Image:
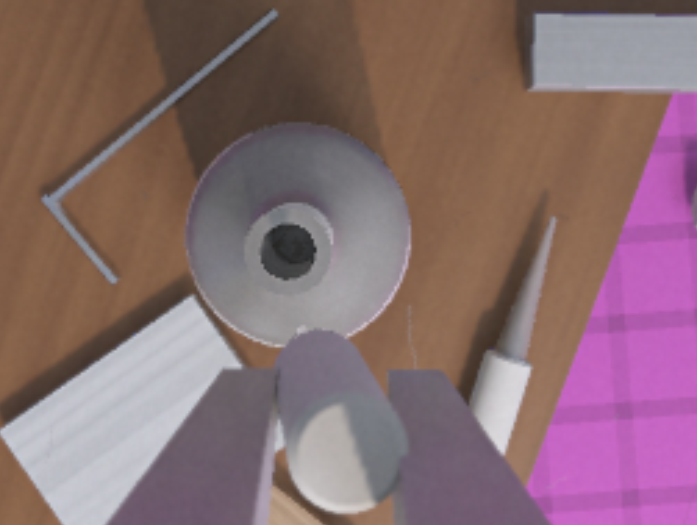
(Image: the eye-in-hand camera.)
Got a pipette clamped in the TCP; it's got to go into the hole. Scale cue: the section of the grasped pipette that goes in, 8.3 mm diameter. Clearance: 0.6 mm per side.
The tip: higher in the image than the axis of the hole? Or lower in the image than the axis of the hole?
lower
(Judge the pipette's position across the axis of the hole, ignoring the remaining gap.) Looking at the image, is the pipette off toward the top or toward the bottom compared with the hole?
It's off toward the bottom of the image.
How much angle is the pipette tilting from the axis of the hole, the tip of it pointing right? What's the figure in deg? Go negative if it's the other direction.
-4.9
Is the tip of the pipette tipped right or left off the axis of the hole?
left
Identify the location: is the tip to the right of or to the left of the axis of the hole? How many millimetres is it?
right, 2.6 mm
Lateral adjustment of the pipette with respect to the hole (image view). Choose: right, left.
Left
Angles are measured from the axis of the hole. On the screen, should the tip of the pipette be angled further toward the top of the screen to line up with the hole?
No
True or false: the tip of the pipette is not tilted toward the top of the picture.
False
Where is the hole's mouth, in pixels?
[287, 251]
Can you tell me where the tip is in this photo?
[302, 331]
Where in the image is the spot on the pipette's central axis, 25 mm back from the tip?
[312, 358]
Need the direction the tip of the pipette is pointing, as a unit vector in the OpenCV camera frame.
[-0.09, -0.01, 1.00]
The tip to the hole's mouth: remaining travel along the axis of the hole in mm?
Hard to tell when looking along the axis: roughly 0 to 21 mm. A side view would settle it.
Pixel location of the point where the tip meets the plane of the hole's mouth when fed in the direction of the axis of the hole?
[303, 326]
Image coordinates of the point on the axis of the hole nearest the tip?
[286, 254]
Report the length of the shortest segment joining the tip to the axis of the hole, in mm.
12.7 mm
